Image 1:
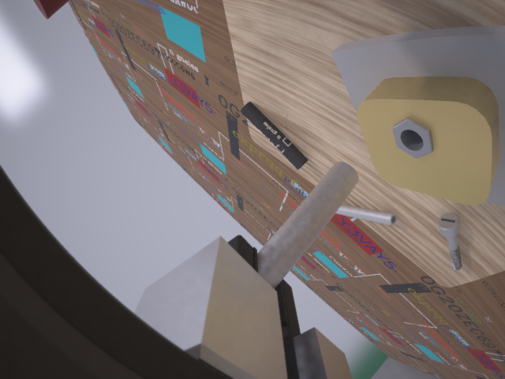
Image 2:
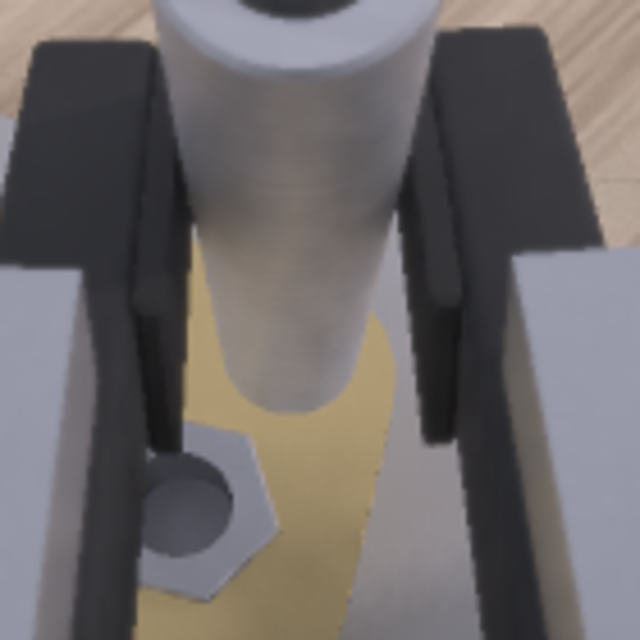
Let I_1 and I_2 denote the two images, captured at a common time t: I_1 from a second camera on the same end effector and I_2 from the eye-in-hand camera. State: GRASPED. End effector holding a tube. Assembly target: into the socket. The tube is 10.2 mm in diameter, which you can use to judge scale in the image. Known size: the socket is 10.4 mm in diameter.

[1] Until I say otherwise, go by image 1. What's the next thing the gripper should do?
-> Swing the tube's tail end 2.4° left and 4.9° away from the camera, pivoting on its tip. Move the tube 0.0125 m right and 0.0014 m away from the camera. Then push it straight in.
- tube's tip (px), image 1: [345, 173]
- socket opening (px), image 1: [411, 140]
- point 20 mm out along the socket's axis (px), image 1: [390, 173]
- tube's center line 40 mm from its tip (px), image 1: [270, 266]
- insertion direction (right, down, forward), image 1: [0.69, -0.68, 0.25]
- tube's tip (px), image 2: [290, 349]
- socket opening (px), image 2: [176, 504]
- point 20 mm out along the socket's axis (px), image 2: [157, 461]
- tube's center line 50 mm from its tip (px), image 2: [294, 145]
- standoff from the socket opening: 0.0331 m
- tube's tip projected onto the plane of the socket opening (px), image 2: [295, 443]
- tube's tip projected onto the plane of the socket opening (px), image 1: [388, 119]

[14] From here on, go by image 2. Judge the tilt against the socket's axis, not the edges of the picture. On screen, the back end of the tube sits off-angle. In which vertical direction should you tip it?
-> Up
